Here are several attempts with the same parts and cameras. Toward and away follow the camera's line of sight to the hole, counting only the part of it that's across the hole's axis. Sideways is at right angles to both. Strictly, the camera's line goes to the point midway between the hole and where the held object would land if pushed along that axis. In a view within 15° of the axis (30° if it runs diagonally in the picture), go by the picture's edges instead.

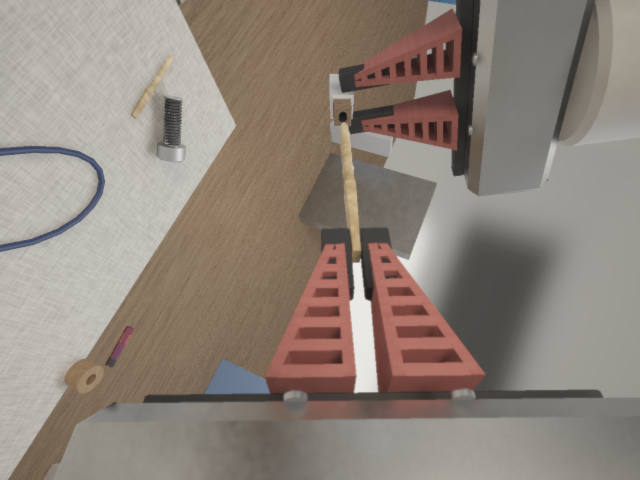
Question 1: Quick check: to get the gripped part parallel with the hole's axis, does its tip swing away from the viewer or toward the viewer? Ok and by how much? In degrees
0°
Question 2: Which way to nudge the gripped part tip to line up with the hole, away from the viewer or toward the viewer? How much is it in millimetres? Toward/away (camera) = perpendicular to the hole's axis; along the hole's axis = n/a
0.0 mm
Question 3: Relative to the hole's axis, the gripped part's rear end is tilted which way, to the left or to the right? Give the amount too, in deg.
0°
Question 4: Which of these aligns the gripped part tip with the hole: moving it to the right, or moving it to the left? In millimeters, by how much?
0.0 mm
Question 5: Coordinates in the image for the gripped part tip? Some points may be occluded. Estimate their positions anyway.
[343, 127]
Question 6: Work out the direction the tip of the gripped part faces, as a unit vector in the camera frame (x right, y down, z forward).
[-0.01, -0.74, 0.67]

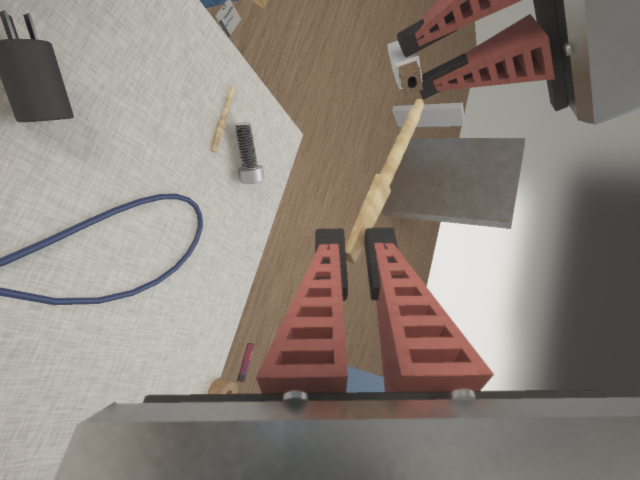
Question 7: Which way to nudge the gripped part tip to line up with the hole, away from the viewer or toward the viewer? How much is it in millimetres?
toward, 1.4 mm
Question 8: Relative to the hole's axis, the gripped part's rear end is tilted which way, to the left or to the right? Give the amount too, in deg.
left, 28°
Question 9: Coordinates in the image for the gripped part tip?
[419, 103]
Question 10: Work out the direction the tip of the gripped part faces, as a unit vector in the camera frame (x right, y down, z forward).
[0.41, -0.80, 0.43]

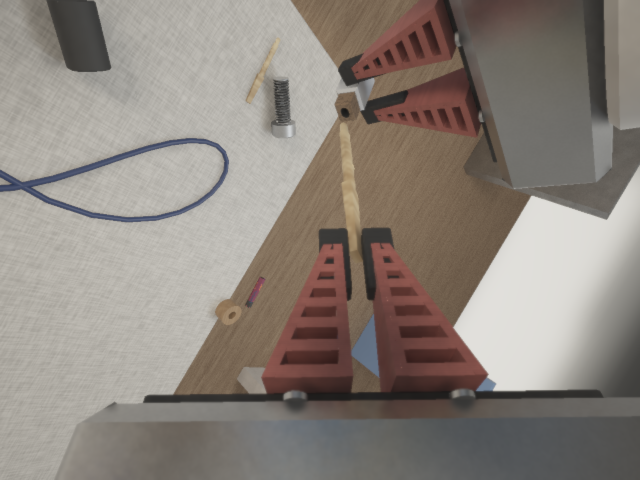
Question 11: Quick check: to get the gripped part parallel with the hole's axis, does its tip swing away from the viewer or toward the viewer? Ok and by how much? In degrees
toward, 15°
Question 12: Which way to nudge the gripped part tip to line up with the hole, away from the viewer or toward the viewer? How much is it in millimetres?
toward, 0.6 mm
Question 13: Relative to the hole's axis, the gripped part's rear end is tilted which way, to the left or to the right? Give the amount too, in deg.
right, 14°
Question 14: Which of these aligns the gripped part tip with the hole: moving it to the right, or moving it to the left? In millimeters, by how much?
left, 2.1 mm
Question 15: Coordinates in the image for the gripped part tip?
[343, 127]
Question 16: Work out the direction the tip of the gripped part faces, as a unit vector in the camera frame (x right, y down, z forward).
[-0.01, -0.74, 0.67]

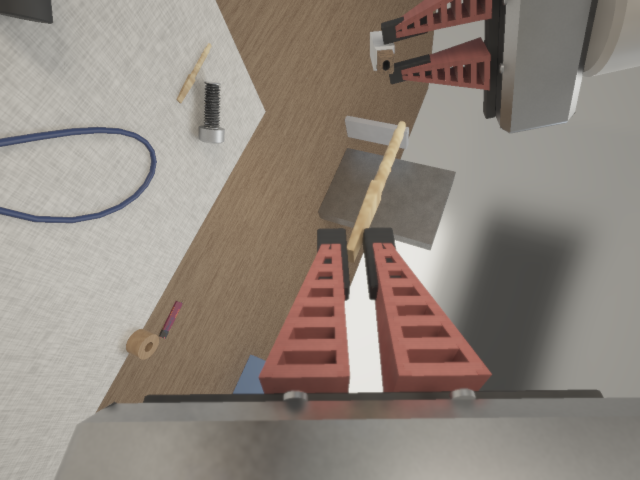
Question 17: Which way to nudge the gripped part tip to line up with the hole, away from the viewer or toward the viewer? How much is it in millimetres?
toward, 3.8 mm
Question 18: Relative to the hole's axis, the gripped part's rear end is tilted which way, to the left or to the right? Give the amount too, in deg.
left, 20°
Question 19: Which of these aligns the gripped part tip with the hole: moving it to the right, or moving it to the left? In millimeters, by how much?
right, 1.3 mm
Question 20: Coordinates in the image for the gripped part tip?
[401, 126]
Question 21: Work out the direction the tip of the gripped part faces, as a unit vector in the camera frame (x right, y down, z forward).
[0.35, -0.72, 0.60]

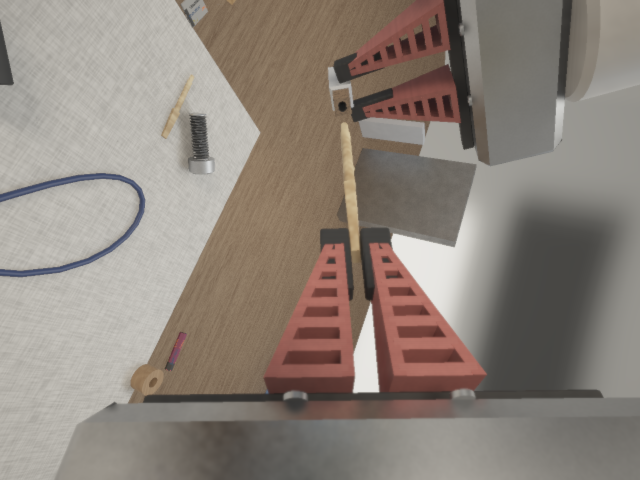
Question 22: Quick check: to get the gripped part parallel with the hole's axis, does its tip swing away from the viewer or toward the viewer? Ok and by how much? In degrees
0°
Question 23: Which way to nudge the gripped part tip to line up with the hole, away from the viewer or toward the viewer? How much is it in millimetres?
0.0 mm
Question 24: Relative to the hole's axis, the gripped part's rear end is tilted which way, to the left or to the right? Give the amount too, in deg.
0°
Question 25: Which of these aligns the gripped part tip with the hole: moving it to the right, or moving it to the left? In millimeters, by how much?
0.0 mm
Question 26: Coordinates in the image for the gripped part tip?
[344, 127]
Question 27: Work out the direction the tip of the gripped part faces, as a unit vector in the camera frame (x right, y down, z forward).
[0.00, -0.74, 0.67]

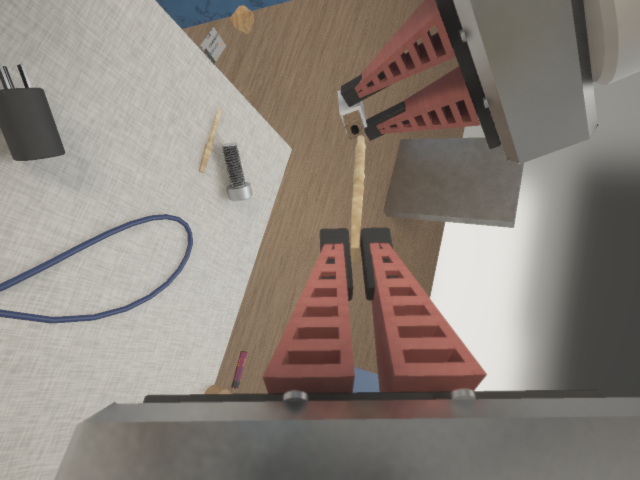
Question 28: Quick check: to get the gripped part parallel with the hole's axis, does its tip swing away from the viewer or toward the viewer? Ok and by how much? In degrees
toward, 6°
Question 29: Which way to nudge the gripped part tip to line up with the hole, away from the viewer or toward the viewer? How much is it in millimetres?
away, 1.2 mm
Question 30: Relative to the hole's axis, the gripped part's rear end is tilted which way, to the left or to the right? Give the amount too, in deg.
left, 6°
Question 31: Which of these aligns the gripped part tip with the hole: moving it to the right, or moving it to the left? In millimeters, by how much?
left, 2.4 mm
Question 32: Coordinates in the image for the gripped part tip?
[361, 139]
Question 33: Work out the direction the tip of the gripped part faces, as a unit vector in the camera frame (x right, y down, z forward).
[0.11, -0.67, 0.73]

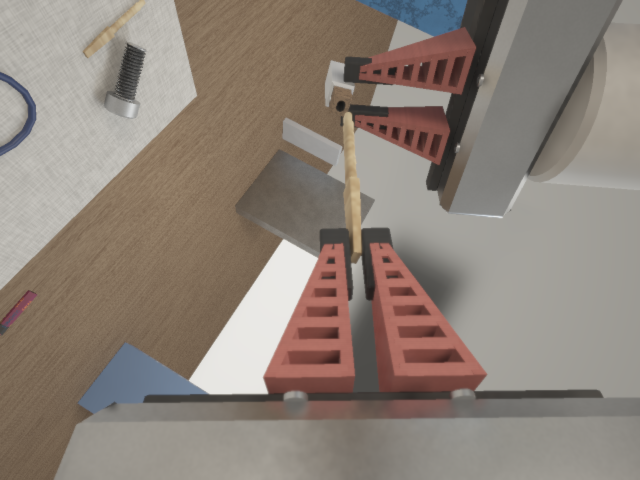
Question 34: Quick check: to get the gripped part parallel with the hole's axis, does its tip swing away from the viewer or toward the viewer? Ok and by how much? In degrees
away, 4°
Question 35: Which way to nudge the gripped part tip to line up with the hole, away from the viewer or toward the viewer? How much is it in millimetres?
toward, 1.3 mm
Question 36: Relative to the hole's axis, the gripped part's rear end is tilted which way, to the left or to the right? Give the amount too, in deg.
left, 2°
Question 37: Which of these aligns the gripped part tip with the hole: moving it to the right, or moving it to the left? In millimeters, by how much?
left, 2.7 mm
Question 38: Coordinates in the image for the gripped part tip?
[347, 116]
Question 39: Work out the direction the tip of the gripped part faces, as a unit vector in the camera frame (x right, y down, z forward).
[0.02, -0.79, 0.61]

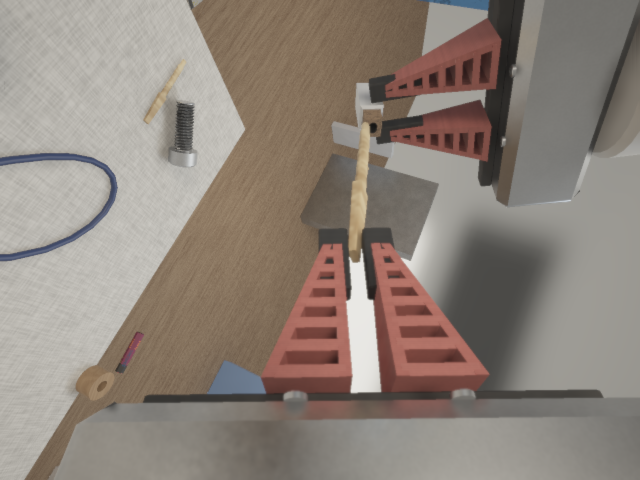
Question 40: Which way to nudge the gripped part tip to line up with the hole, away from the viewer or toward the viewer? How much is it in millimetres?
away, 3.4 mm
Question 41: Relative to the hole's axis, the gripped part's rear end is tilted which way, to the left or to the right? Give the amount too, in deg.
left, 8°
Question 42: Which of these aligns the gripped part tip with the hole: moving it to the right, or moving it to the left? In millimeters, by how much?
right, 3.2 mm
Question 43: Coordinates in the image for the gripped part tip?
[365, 126]
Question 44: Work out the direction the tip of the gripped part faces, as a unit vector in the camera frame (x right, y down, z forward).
[0.13, -0.74, 0.66]
